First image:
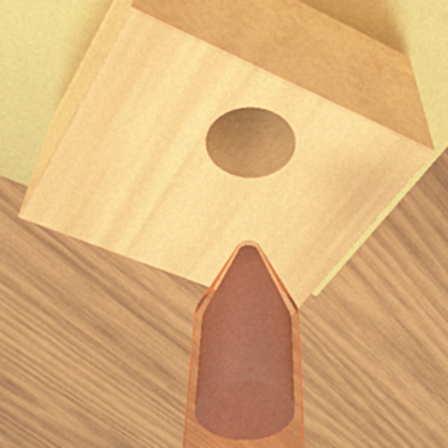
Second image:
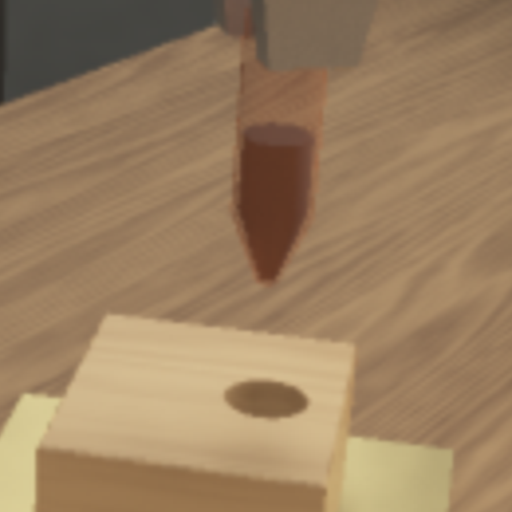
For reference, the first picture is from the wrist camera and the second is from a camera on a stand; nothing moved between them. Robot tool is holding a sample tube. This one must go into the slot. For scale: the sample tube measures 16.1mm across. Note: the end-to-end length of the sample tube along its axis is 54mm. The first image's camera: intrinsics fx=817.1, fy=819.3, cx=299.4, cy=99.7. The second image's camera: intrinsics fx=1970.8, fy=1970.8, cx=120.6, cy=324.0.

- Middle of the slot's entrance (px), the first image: (250,143)
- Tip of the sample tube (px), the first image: (248,248)
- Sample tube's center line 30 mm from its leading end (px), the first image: (244,407)
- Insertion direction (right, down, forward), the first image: [-0.04, -0.58, 0.81]
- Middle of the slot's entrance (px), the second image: (266,398)
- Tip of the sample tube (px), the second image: (266,282)
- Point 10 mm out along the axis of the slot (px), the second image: (270,354)
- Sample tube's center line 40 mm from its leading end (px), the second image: (282,87)
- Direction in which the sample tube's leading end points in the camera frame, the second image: [-0.04, 0.91, 0.41]
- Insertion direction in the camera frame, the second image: [-0.04, 0.91, 0.42]
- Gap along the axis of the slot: 25.7 mm
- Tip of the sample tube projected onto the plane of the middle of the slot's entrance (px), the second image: (256,399)
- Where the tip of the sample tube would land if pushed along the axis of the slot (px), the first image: (250,151)
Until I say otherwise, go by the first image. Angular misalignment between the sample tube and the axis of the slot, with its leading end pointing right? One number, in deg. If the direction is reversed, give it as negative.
0
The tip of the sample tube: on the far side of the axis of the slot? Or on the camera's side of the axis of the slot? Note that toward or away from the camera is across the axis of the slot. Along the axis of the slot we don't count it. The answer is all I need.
Far side
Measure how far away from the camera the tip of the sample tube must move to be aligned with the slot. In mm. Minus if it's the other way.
-2.0
